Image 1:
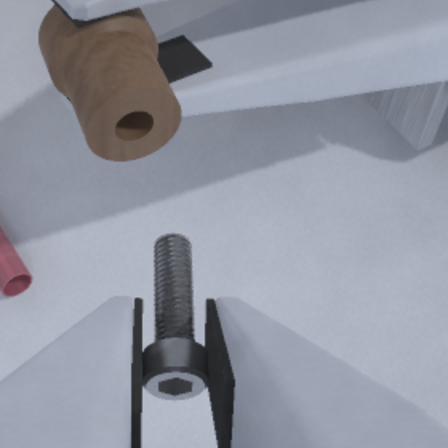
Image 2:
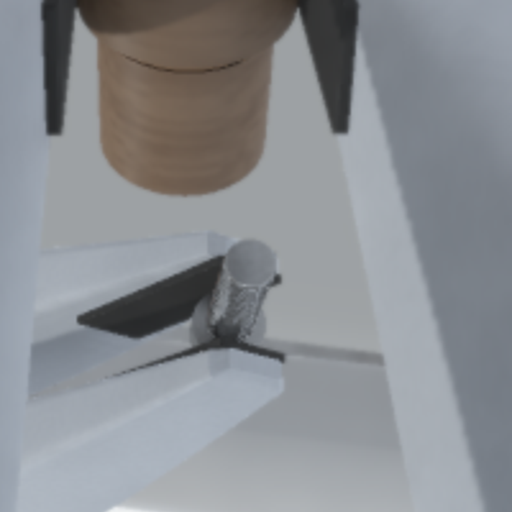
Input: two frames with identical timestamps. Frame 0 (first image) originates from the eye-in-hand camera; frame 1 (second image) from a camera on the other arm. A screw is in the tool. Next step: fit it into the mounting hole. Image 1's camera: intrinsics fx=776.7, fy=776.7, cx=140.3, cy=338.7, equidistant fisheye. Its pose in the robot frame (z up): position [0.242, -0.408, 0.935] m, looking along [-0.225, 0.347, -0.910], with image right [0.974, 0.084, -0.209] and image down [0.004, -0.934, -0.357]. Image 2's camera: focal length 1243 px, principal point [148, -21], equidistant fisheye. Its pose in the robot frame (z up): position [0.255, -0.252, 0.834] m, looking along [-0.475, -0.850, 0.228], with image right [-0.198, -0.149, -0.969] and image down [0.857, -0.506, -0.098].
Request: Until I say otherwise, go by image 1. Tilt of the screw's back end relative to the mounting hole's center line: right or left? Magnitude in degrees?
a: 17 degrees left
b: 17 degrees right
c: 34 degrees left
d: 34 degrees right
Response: a
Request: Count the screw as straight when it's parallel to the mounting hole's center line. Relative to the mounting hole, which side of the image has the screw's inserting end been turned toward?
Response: Right
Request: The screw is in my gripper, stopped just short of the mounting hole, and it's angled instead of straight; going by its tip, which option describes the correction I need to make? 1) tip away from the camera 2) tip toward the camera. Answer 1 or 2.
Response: 2
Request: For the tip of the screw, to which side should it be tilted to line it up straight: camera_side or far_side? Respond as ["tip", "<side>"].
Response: ["tip", "camera_side"]
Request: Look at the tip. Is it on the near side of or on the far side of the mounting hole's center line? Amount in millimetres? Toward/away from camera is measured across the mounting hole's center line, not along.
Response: far side, 6.4 mm
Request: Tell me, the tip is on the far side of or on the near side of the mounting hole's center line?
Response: far side
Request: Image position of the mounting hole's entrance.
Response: [134, 126]
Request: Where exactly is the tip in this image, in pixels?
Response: [172, 244]
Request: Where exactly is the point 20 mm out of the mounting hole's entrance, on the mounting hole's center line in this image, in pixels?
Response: [184, 238]
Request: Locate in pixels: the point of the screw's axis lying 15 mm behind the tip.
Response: [174, 341]
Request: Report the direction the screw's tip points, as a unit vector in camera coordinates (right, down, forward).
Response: [0.01, -0.85, 0.53]
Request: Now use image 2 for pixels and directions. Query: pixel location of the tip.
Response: [250, 262]
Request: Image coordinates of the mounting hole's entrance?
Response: [182, 136]
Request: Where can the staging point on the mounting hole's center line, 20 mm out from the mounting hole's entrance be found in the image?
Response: [177, 289]
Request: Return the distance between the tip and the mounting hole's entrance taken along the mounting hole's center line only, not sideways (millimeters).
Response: 15.9 mm
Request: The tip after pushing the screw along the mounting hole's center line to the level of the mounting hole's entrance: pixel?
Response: [262, 138]
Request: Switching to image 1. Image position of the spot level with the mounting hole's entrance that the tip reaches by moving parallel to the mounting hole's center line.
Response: [135, 158]
